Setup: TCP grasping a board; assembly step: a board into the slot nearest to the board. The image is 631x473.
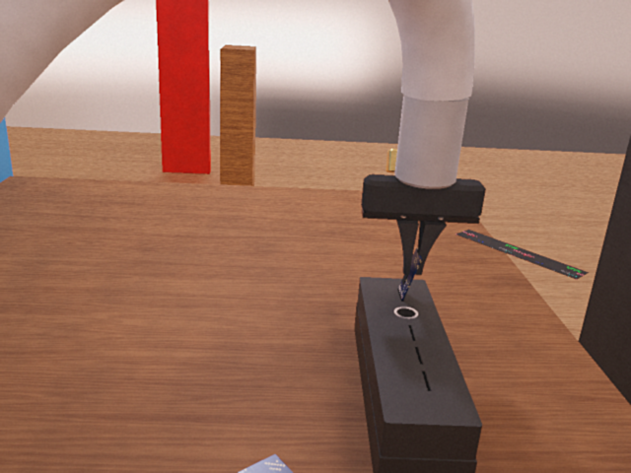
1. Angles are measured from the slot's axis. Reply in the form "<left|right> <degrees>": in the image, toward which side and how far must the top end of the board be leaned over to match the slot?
left 16

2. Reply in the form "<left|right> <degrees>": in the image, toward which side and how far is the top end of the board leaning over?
right 16

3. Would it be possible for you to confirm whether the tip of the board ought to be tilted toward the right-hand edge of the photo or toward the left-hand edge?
It ought to be tilted toward the right-hand edge.
